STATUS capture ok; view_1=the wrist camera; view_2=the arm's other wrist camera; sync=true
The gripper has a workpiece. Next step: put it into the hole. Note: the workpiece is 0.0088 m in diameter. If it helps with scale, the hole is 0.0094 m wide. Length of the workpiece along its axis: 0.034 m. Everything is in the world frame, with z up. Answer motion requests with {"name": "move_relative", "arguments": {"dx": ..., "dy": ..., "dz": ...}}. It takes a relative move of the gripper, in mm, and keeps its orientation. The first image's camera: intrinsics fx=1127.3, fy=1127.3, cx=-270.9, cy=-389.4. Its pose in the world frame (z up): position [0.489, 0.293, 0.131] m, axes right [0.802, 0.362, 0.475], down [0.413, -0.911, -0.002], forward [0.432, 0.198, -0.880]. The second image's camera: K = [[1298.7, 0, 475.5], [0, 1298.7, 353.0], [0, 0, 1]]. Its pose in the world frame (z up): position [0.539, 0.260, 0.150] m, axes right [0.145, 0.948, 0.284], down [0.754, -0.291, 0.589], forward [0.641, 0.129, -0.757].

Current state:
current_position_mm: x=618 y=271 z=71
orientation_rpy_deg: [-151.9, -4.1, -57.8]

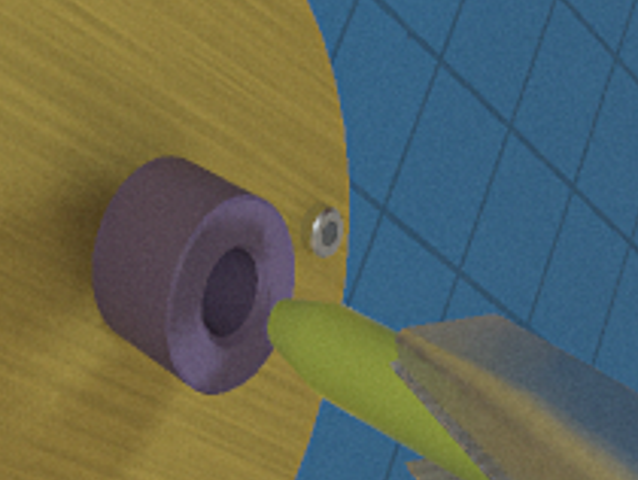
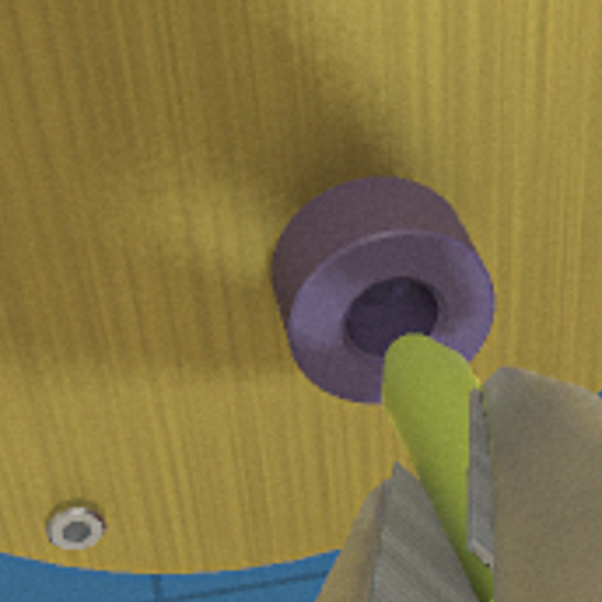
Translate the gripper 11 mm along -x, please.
{"name": "move_relative", "arguments": {"dx": -11, "dy": 0, "dz": 0}}
